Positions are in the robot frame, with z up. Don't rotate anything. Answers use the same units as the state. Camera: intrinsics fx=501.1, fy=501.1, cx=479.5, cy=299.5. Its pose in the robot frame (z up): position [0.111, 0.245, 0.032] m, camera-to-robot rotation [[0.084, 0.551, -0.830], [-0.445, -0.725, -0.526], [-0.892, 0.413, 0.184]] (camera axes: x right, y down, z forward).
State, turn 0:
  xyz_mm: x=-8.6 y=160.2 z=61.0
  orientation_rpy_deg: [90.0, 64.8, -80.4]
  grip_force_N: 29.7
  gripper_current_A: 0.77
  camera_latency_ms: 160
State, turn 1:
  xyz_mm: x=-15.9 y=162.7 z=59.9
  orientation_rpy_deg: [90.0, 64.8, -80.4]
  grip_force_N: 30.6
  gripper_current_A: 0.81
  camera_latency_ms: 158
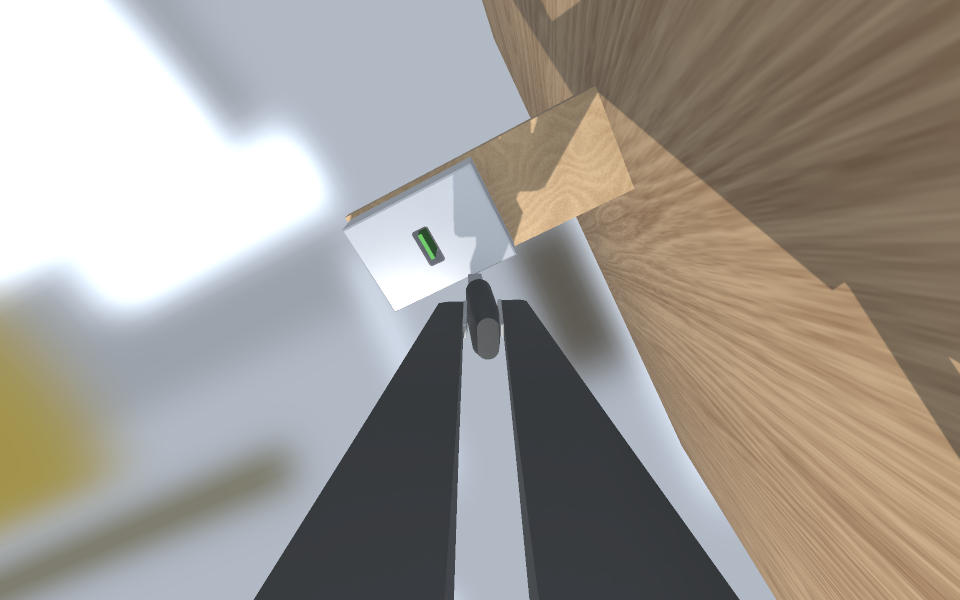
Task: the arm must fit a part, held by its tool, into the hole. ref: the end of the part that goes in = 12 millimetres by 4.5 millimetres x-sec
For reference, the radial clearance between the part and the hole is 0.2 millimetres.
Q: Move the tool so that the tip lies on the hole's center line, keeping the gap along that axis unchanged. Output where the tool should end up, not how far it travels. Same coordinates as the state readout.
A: x=-19.2 y=182.3 z=67.1
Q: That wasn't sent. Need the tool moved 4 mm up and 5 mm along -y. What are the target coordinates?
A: x=-15.9 y=157.7 z=63.9
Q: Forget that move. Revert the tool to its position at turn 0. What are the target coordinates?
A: x=-8.6 y=160.2 z=61.0
